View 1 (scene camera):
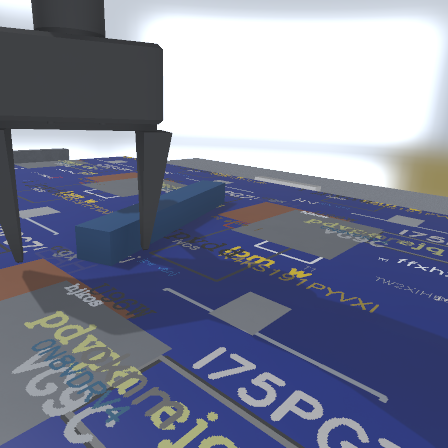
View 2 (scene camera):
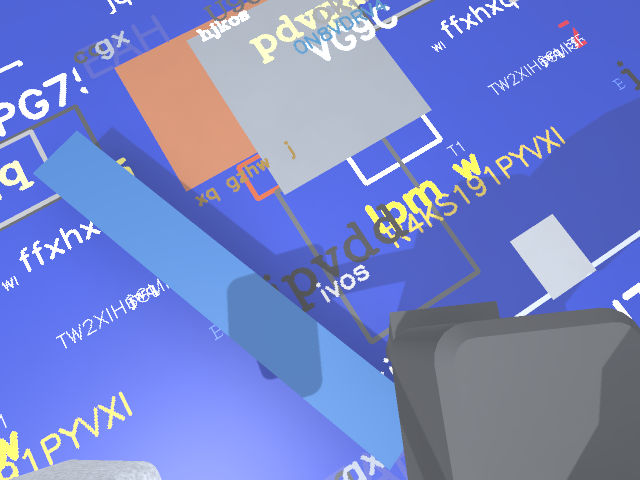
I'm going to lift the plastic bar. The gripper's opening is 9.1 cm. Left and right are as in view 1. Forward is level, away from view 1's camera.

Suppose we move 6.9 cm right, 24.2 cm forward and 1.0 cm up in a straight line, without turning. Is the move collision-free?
No.
